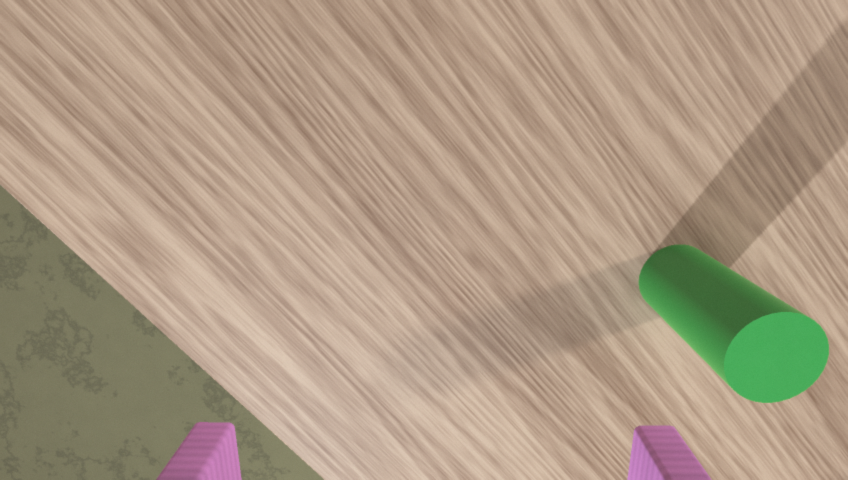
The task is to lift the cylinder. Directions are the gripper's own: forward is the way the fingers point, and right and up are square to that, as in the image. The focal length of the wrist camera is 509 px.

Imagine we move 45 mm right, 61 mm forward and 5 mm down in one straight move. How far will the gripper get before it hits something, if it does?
About 48 mm
